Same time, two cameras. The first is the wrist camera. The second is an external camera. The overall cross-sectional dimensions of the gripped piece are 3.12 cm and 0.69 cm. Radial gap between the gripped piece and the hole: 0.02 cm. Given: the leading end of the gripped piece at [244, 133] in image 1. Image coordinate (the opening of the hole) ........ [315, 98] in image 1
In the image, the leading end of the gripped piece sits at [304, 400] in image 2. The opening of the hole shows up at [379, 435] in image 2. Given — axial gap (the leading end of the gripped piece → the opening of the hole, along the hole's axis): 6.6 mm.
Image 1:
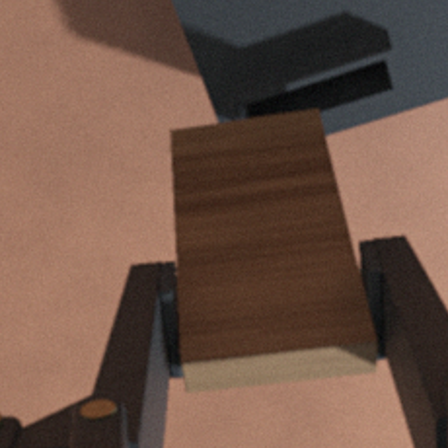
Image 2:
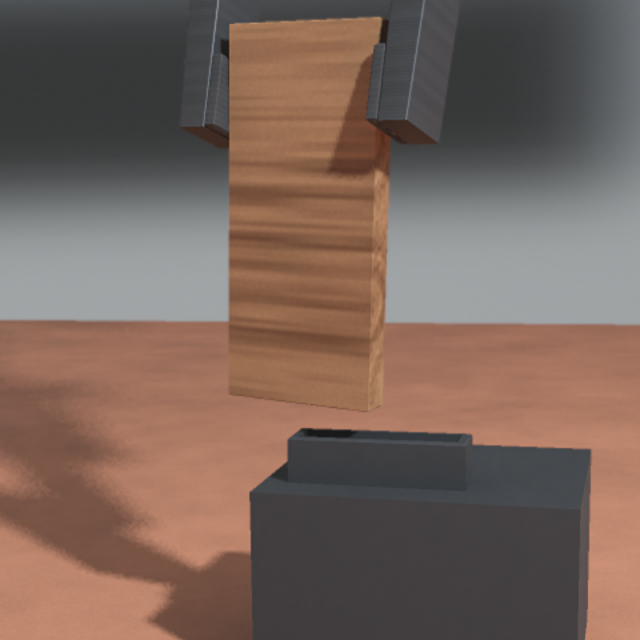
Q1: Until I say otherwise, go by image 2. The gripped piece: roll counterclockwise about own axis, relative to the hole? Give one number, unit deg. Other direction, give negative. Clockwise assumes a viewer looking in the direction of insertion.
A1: -13
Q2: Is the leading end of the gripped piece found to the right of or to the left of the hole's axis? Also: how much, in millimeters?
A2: left, 15.0 mm
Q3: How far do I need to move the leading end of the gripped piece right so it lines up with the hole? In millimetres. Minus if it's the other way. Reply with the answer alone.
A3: 15.0
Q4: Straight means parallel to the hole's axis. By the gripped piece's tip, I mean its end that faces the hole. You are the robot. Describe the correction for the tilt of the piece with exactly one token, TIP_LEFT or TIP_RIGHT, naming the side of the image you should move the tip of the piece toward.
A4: TIP_RIGHT
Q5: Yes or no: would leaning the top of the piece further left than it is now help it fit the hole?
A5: yes
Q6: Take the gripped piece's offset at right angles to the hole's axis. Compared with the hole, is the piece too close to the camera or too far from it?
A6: Too far
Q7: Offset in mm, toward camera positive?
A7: -4.1 mm
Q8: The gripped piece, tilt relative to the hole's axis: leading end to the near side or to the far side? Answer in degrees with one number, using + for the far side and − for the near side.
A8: 3
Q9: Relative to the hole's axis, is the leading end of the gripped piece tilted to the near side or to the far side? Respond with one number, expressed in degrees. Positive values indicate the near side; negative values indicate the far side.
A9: -3
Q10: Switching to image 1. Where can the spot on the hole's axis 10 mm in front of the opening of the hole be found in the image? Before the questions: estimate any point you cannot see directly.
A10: [318, 121]
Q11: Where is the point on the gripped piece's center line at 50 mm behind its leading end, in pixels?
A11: [266, 279]
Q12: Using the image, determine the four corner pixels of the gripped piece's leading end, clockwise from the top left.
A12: [169, 129], [318, 108], [319, 137], [173, 157]
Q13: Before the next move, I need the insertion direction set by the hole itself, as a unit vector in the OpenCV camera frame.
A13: [0.08, -0.66, 0.75]
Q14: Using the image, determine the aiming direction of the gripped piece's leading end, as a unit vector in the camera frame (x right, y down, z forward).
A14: [0.02, -0.68, 0.73]
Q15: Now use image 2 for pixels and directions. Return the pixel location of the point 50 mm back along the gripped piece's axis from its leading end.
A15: [307, 147]
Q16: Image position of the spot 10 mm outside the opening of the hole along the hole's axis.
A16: [379, 385]
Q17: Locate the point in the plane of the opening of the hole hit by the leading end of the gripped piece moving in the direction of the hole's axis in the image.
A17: [304, 432]
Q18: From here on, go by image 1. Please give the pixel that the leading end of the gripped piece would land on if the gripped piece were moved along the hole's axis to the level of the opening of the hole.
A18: [244, 118]
